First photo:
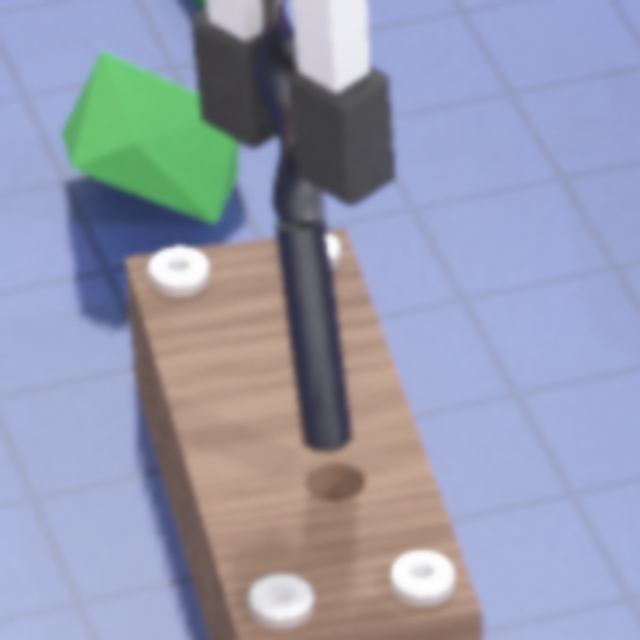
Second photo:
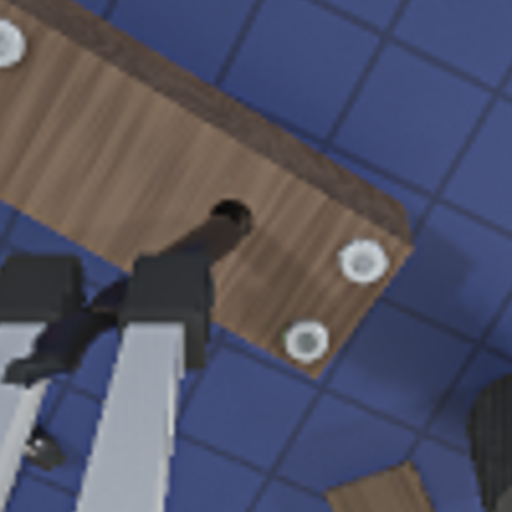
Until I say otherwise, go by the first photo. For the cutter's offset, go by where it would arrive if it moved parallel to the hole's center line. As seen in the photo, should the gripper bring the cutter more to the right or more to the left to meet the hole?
It should bring it more to the right.
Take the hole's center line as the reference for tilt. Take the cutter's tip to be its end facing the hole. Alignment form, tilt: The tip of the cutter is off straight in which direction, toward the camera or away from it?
The tip is off straight by 17° toward the camera.
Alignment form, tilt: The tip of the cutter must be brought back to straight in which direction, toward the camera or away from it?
The tip must be brought back 17° away from the camera.
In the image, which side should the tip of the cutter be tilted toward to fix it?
Left
